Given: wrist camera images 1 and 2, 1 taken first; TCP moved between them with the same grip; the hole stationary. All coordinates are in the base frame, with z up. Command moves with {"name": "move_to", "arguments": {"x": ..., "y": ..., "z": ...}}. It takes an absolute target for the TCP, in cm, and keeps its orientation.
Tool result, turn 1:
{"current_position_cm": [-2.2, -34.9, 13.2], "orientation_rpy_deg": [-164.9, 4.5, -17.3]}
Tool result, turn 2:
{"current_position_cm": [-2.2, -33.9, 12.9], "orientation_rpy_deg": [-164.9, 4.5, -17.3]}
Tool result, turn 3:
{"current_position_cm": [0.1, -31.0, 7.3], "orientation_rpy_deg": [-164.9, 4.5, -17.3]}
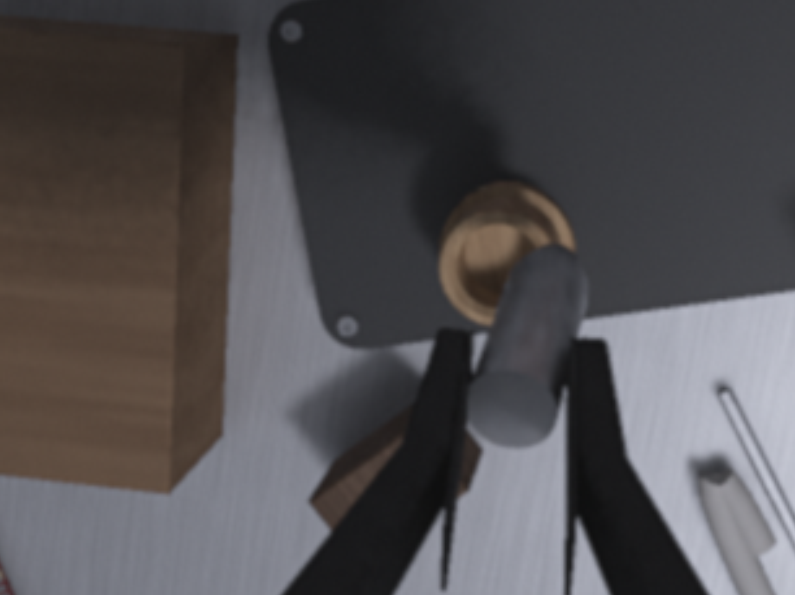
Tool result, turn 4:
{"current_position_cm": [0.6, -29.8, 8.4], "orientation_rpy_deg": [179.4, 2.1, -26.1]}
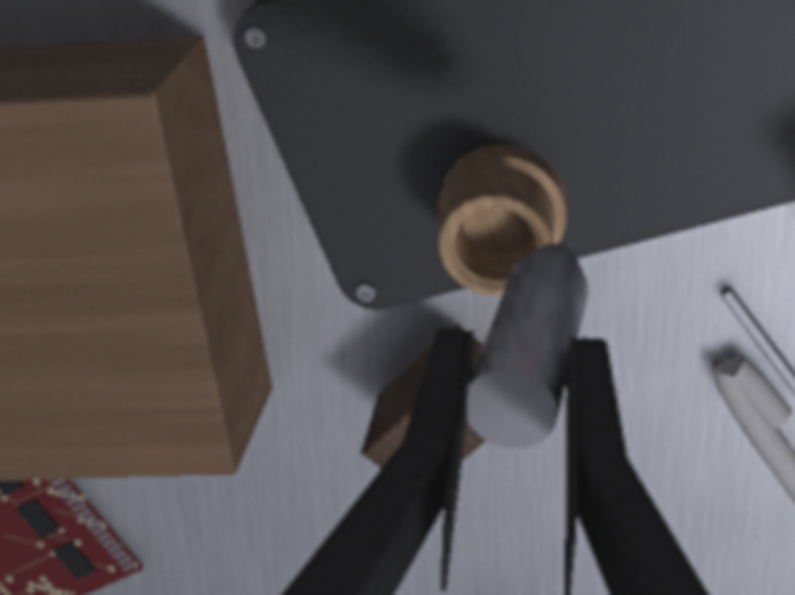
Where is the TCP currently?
[0.6, -29.8, 8.4]
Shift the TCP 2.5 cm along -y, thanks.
{"name": "move_to", "arguments": {"x": 0.6, "y": -32.3, "z": 8.4}}
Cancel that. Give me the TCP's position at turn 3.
[0.1, -31.0, 7.3]
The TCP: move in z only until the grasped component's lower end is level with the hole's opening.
{"name": "move_to", "arguments": {"x": 0.6, "y": -29.8, "z": 5.8}}
